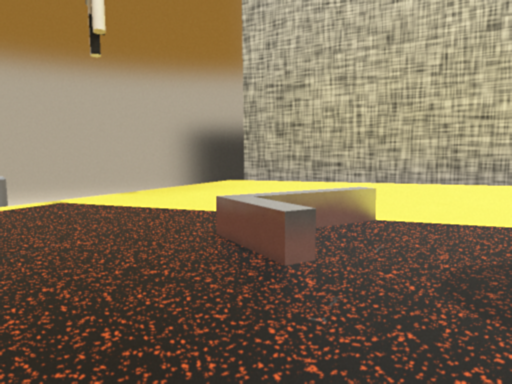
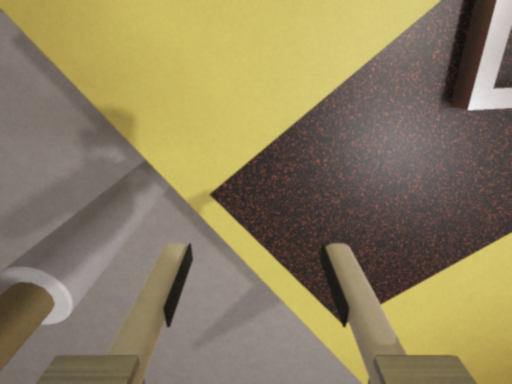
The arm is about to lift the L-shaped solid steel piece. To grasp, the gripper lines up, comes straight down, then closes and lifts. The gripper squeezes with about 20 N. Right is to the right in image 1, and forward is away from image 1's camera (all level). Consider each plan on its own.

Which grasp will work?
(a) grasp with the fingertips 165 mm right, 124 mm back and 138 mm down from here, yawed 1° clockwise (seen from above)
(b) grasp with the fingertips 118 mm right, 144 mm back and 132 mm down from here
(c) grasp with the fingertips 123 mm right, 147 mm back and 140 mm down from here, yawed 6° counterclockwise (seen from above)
(a)

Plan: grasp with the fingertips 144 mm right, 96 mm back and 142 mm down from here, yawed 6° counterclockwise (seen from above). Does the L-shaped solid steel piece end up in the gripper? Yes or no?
No

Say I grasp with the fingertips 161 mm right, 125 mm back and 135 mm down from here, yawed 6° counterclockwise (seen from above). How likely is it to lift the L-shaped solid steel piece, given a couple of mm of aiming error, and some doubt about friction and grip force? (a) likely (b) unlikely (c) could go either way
a
